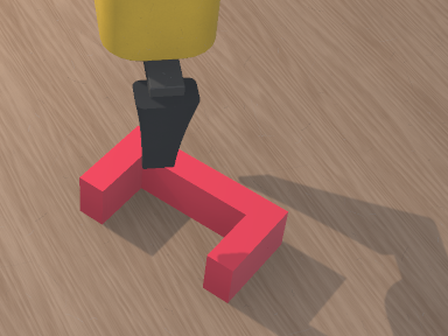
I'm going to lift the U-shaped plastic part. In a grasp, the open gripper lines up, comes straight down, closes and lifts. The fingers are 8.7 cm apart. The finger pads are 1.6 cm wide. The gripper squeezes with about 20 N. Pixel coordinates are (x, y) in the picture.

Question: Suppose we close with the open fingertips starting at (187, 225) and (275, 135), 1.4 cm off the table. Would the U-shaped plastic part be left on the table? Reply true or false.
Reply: false
